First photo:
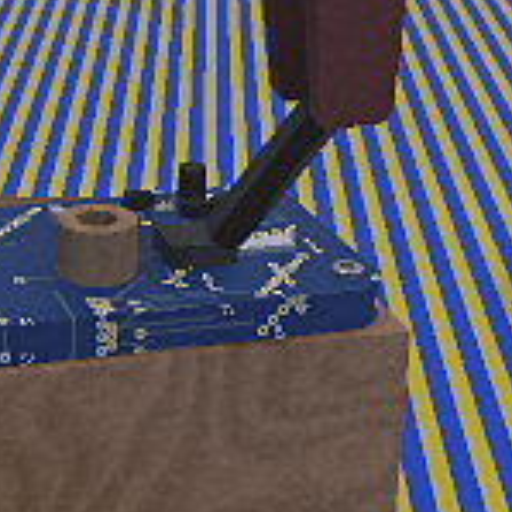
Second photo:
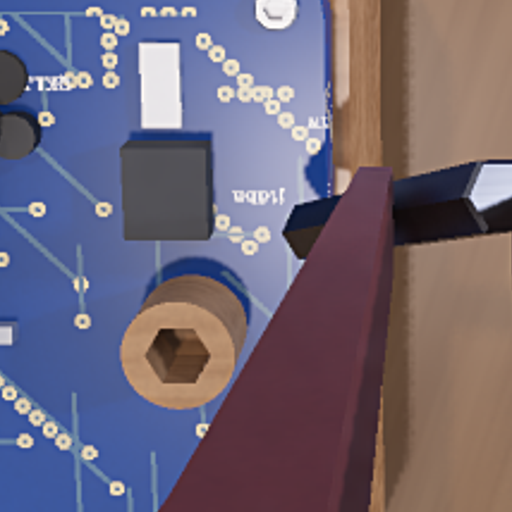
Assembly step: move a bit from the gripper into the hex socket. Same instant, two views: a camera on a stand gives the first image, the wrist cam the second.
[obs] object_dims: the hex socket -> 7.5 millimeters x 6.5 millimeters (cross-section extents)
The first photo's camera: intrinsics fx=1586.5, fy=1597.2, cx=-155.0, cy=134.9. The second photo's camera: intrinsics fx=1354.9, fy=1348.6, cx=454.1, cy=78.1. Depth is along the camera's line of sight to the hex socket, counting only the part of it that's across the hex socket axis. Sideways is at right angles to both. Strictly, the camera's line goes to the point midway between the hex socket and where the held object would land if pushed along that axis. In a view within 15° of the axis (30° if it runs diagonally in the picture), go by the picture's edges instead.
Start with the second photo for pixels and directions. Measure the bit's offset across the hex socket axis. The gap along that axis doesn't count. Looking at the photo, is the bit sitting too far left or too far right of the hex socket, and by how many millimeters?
Too far right, 7.6 mm
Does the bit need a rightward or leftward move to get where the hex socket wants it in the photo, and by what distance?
Leftward, 7.6 mm
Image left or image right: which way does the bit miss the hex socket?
Image right
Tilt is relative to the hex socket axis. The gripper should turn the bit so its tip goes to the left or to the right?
So the tip goes to the right.
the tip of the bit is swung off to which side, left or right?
left
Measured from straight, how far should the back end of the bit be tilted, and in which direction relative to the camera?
30°, away from the camera
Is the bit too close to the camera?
Yes.
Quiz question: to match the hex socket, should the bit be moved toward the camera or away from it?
Away from it
